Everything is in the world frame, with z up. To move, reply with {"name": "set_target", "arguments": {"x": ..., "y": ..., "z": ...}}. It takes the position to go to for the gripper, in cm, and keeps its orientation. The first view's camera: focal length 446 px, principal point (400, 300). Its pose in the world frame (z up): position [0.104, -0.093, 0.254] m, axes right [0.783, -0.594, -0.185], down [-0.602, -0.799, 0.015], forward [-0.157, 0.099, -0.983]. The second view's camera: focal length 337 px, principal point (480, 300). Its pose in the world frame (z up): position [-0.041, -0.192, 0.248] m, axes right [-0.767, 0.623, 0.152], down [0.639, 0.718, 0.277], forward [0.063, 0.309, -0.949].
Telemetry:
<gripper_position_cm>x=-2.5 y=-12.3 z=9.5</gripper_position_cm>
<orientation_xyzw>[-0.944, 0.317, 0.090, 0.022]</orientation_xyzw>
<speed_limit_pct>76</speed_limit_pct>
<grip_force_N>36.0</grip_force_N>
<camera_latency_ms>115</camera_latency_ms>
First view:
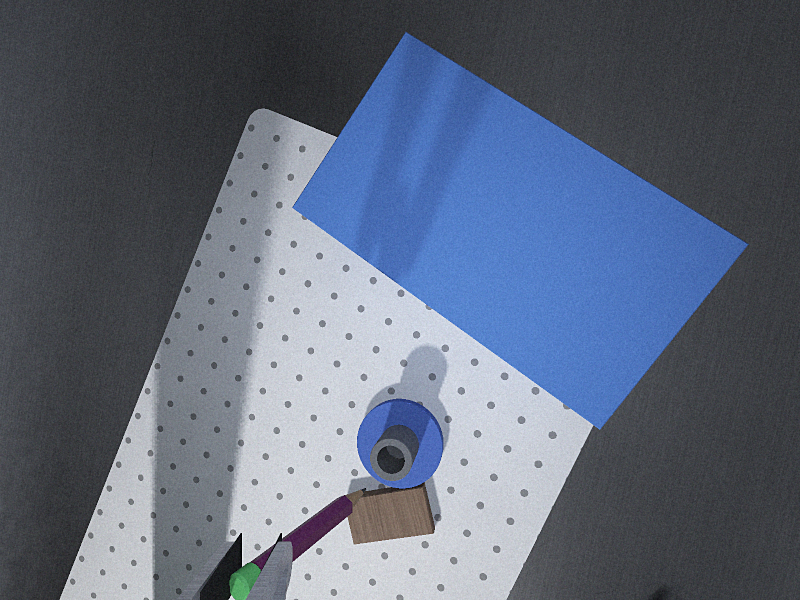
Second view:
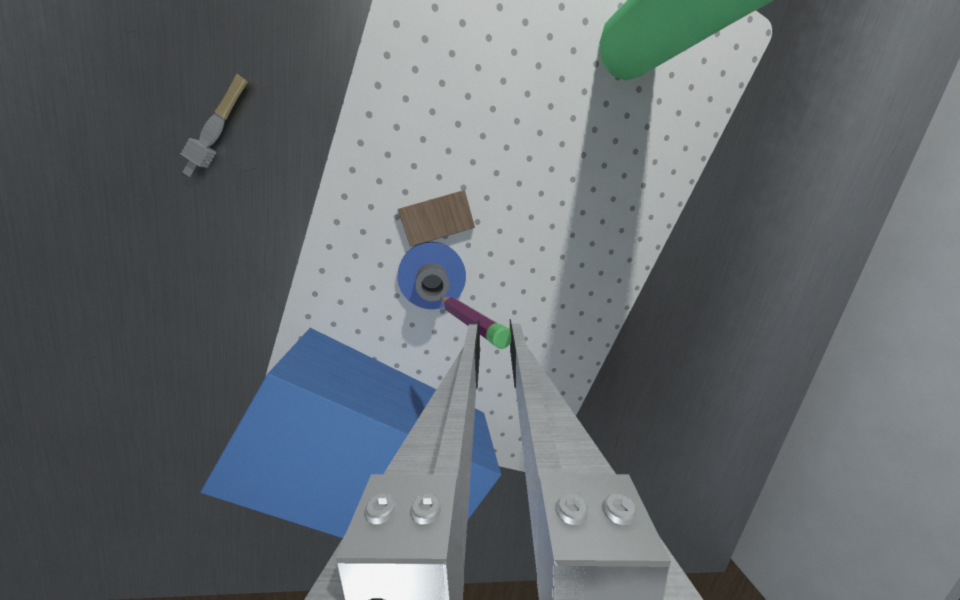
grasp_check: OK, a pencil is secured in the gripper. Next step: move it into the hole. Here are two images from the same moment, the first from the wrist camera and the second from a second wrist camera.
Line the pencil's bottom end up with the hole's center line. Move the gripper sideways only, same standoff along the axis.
{"name": "set_target", "arguments": {"x": -2.0, "y": -12.5, "z": 9.5}}
